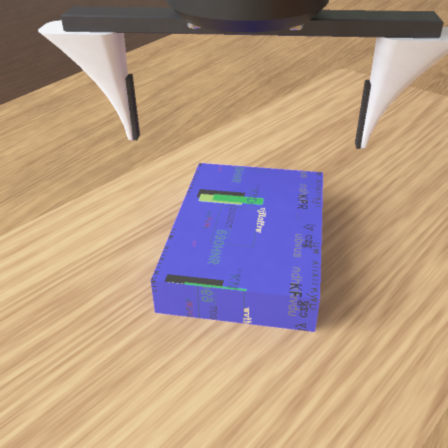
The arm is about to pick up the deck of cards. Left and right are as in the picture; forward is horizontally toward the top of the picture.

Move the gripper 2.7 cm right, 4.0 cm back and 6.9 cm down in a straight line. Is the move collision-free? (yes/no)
no
